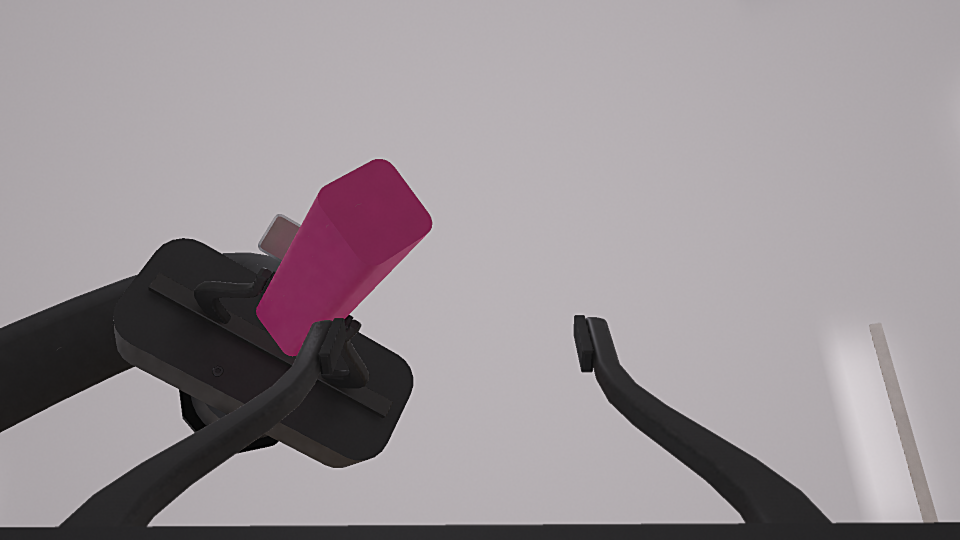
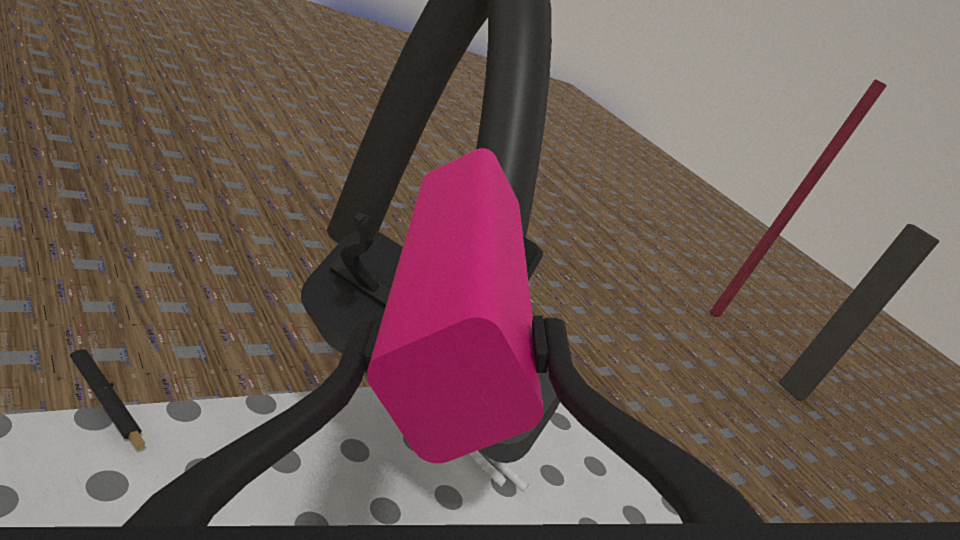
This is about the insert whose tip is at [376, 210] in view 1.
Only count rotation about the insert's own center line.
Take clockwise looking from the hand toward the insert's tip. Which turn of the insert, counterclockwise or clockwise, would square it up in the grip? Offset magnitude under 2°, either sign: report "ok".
Clockwise
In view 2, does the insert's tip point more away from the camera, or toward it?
Away
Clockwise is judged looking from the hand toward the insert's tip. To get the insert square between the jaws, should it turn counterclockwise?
No
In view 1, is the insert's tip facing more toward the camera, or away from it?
Toward
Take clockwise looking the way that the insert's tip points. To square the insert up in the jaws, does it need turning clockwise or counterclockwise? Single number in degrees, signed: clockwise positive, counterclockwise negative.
25
